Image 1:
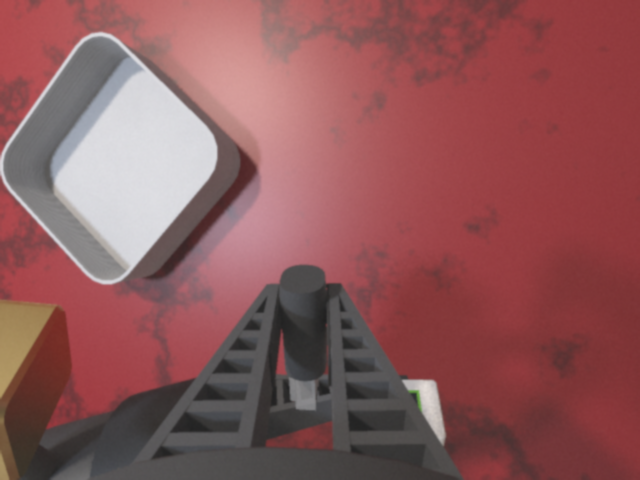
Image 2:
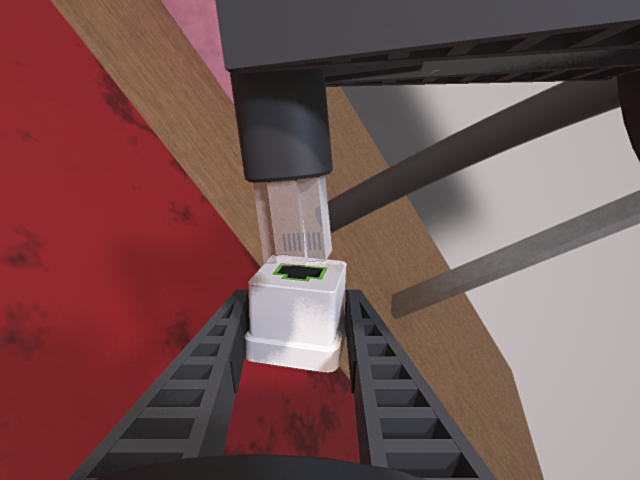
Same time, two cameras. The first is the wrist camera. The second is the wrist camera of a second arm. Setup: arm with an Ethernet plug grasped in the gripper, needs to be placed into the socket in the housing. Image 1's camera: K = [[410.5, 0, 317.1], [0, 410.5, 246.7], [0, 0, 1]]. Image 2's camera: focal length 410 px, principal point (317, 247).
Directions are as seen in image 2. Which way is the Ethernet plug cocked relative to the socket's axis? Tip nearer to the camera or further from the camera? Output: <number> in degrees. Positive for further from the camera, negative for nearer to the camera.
-5

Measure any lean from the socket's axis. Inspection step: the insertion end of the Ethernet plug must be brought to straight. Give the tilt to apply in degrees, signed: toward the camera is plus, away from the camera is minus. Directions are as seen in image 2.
-5°

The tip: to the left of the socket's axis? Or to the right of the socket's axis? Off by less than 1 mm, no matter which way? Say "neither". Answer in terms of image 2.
neither

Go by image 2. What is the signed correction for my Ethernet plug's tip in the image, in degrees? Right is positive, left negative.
-7°

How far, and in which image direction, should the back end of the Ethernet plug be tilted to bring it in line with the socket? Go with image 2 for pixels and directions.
7° to the right

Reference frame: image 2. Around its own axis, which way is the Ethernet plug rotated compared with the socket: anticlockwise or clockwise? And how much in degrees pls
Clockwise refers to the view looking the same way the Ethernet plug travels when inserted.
0°

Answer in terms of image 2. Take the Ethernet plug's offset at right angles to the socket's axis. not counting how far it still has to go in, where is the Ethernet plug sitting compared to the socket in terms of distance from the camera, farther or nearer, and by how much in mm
nearer, 36.8 mm

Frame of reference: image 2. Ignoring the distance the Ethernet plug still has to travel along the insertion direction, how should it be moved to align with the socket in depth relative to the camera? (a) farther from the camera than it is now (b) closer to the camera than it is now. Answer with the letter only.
a

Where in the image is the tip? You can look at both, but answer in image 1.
(307, 396)

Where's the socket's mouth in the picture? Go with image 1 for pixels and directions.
(409, 406)

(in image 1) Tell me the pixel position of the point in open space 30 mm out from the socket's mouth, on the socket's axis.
(413, 355)

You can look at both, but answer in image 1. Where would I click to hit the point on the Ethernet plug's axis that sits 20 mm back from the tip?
(305, 352)

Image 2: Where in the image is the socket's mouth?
(300, 271)

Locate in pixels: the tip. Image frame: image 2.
(298, 257)

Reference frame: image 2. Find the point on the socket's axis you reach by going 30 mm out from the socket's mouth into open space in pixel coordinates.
(302, 165)

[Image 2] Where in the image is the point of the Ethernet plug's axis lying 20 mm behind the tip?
(286, 148)

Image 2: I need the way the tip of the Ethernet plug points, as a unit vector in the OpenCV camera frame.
[0.10, 0.97, 0.24]

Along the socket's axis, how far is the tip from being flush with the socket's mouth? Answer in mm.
17.8 mm

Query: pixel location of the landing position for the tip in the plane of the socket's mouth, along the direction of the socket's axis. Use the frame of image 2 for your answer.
(297, 340)

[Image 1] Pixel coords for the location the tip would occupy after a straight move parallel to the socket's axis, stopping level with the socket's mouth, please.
(312, 424)
